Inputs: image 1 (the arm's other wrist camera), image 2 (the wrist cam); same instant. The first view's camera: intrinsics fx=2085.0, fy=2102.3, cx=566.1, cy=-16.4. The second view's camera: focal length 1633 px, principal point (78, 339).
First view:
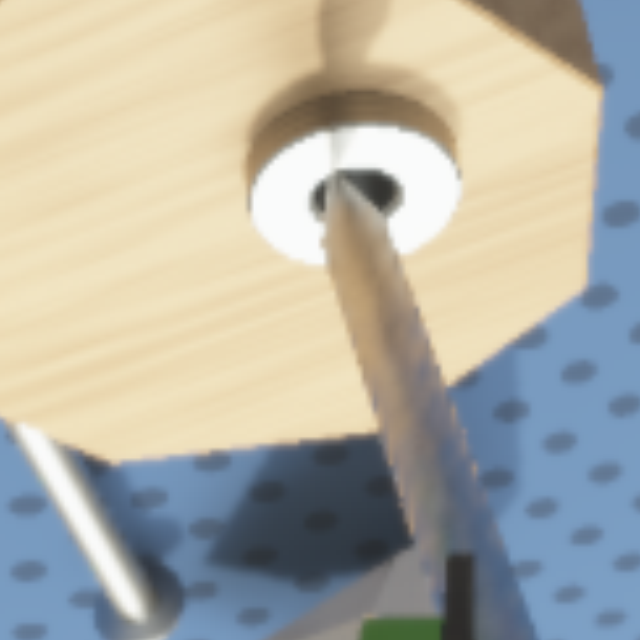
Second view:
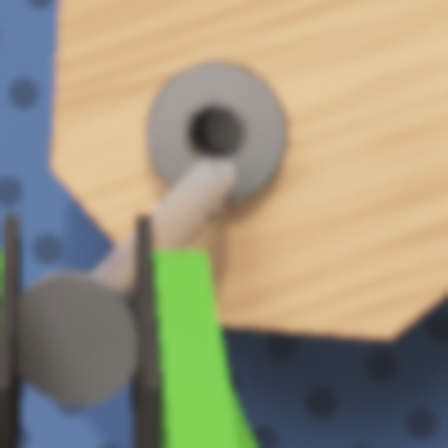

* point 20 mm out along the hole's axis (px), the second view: (201, 140)
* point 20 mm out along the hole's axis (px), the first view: (380, 386)
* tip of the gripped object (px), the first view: (333, 174)
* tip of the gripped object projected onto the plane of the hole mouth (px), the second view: (227, 164)
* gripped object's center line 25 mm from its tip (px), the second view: (183, 214)
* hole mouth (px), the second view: (215, 133)
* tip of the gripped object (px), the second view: (227, 164)
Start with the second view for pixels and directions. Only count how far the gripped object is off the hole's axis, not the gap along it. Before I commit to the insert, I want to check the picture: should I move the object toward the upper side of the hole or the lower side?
Move it toward the upper side in the picture.
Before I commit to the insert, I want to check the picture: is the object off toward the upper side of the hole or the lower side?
It's off toward the lower side in the picture.
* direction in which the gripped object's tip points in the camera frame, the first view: [-0.29, -0.52, 0.80]
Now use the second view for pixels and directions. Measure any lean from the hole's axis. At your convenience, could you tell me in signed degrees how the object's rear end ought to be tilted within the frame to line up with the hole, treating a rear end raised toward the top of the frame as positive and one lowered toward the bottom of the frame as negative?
+10°
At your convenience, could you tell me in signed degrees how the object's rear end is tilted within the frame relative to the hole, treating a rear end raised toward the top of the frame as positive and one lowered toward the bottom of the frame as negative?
-10°
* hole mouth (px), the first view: (356, 199)
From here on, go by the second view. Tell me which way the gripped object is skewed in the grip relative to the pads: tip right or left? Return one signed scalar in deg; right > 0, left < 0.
17
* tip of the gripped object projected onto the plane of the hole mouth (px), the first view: (333, 171)
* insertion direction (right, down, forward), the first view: [-0.17, -0.68, 0.71]
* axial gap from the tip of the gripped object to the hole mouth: 0 mm
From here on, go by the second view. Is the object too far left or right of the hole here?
right
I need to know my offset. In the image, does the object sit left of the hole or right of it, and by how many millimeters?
Right of it, 2 mm
